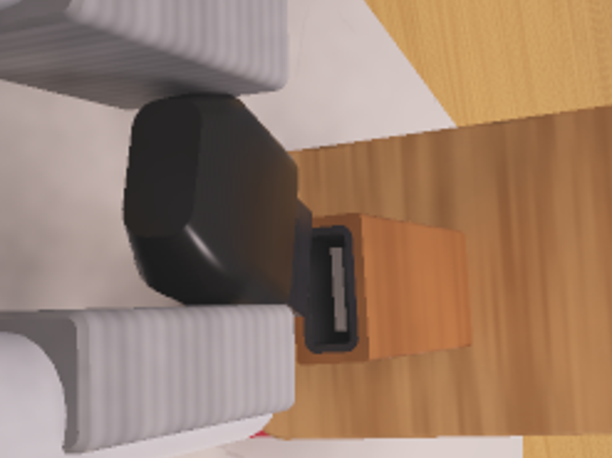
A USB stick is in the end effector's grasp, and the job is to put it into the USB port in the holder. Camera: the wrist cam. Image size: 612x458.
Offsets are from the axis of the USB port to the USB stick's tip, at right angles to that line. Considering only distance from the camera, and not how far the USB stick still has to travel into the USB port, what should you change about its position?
Move it closer to the camera

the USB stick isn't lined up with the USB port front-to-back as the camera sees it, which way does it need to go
forward, toward the camera

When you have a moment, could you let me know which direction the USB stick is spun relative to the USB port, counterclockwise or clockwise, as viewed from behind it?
Clockwise

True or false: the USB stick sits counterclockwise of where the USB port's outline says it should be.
False.

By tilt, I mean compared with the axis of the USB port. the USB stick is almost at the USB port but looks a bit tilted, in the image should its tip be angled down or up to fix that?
its tip should be angled up.

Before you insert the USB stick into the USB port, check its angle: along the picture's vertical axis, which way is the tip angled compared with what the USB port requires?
Down

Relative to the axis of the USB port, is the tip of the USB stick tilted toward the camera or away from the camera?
Away

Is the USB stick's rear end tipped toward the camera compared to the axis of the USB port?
Yes

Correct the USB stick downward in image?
Yes

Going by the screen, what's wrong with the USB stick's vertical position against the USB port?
It's high

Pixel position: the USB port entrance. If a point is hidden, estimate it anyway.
[328, 289]

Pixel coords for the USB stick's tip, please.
[290, 263]

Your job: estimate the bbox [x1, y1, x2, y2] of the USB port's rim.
[305, 232, 351, 345]

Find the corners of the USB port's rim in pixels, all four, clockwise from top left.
[305, 237], [344, 232], [351, 343], [312, 345]

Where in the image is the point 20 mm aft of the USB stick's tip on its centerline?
[219, 210]

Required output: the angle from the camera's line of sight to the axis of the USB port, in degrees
29

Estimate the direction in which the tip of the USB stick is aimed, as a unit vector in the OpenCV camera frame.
[0.16, 0.23, 0.96]

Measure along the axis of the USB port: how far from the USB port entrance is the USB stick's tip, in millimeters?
4.7 mm

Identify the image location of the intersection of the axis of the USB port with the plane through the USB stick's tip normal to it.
[307, 289]

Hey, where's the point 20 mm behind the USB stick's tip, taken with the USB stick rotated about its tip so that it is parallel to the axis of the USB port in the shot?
[176, 256]

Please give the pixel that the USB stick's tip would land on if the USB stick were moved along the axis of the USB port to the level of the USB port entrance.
[311, 264]
